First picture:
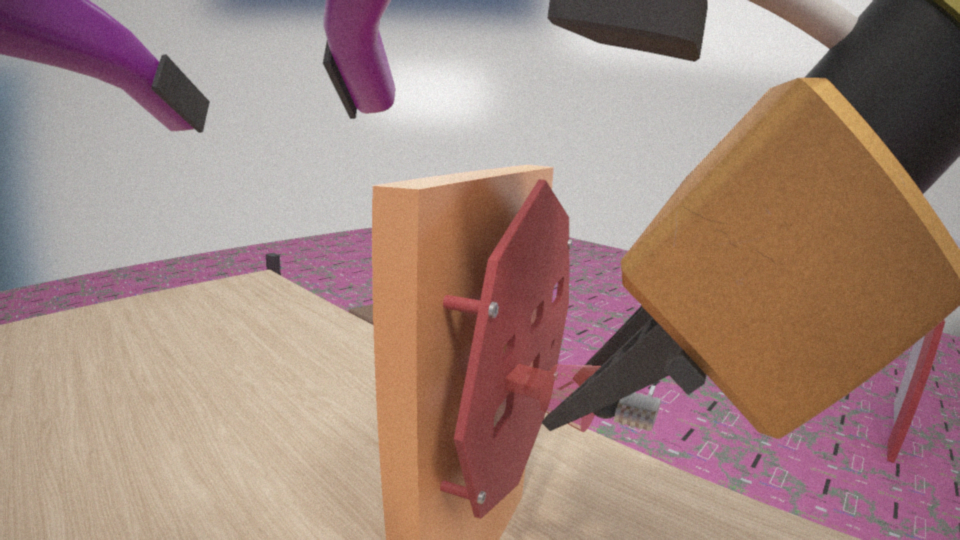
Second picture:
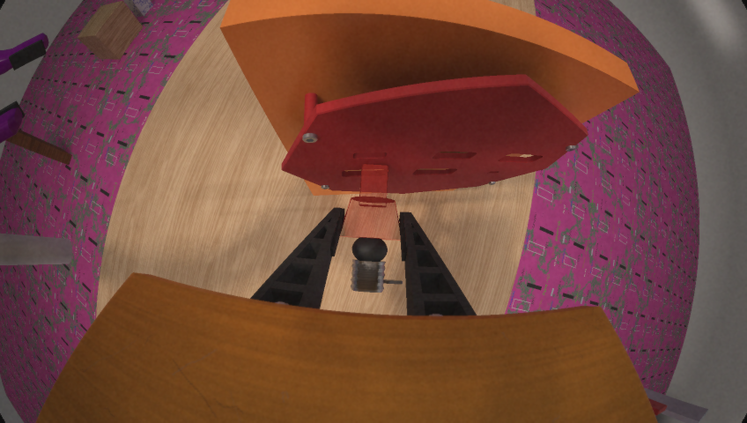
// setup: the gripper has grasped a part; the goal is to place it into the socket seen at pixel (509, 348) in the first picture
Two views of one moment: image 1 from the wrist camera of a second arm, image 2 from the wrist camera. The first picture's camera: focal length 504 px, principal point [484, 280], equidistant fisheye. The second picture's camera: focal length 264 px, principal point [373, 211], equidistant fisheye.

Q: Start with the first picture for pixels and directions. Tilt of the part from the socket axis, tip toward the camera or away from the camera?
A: away

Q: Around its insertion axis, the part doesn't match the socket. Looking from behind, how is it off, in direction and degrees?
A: Counter-clockwise by 7°

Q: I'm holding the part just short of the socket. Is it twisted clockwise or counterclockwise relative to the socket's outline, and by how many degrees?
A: Counterclockwise, 7 degrees.

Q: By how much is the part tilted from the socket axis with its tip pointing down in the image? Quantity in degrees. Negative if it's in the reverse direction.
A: -3

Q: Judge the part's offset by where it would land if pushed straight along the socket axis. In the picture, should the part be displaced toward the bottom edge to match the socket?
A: No

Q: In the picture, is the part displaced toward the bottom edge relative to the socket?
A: Yes

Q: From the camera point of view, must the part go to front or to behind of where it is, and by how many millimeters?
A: To front, 10.2 mm

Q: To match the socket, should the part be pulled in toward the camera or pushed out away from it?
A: Pulled in

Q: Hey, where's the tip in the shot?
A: [512, 376]

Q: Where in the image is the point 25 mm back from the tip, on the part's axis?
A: [567, 392]

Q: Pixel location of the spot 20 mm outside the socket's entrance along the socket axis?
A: [557, 358]

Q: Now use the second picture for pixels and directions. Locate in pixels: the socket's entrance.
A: [369, 155]

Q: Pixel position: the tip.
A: [375, 166]

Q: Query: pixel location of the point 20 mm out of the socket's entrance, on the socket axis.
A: [372, 198]

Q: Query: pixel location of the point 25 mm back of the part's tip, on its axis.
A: [371, 215]

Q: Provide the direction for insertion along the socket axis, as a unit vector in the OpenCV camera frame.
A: [-0.06, -0.99, 0.12]

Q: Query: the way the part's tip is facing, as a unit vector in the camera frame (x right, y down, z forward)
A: [0.07, -0.99, 0.13]

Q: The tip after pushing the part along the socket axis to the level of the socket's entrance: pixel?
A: [375, 164]

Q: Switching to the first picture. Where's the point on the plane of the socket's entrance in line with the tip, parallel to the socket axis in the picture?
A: [510, 376]
